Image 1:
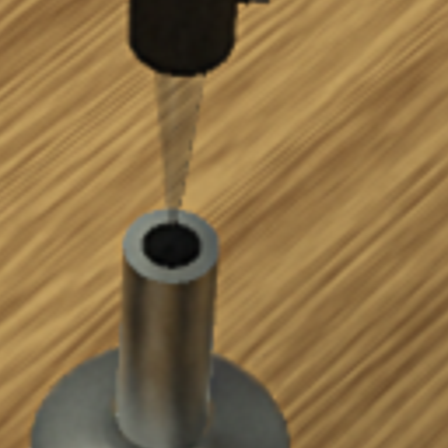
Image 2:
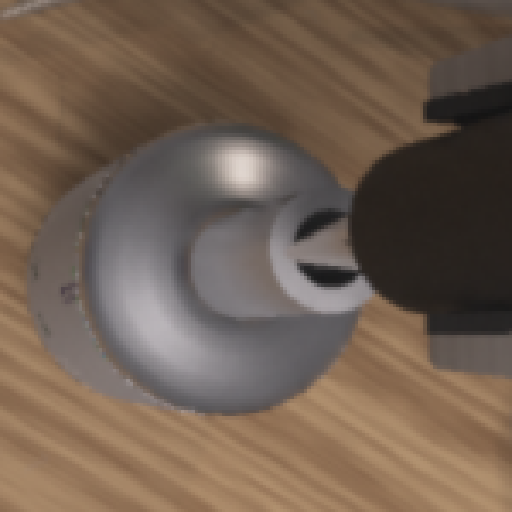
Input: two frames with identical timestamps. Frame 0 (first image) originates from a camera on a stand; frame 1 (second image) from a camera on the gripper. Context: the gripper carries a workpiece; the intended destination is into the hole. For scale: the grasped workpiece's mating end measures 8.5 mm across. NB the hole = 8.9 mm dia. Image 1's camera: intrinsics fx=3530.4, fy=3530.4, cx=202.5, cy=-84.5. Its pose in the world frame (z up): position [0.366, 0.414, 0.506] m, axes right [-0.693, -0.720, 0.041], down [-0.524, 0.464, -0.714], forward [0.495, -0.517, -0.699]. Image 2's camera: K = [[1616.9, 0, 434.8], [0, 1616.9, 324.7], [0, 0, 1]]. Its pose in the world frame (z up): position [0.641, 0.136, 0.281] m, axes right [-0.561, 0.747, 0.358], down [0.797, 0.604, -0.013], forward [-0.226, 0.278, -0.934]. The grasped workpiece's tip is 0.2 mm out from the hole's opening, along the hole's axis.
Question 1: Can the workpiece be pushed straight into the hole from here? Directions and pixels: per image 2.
Not yet. Move the workpiece 0.005 m away from the camera. Then push it straight in.
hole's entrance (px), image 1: (171, 245)
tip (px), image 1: (172, 220)
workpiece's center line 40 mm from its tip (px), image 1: (181, 38)
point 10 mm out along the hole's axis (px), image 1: (173, 200)
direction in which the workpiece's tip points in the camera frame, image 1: [-0.04, 0.70, 0.72]
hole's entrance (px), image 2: (331, 248)
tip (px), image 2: (292, 253)
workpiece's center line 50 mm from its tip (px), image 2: (474, 220)
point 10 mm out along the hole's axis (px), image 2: (359, 243)
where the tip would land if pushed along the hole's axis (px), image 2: (292, 253)
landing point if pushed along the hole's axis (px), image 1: (172, 221)
